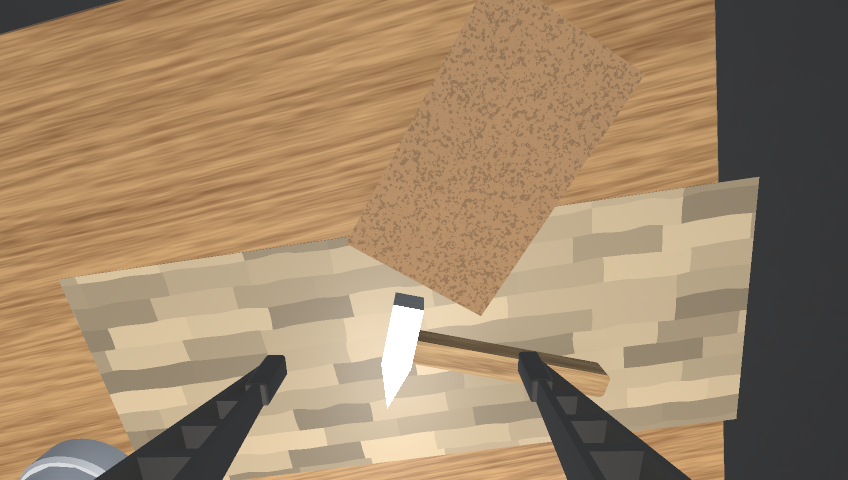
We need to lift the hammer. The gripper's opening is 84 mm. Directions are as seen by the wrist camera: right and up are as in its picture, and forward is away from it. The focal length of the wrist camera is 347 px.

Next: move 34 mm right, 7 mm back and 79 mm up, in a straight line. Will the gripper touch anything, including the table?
No

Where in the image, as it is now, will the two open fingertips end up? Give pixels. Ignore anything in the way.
(378, 141) and (623, 138)

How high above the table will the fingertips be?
120 mm
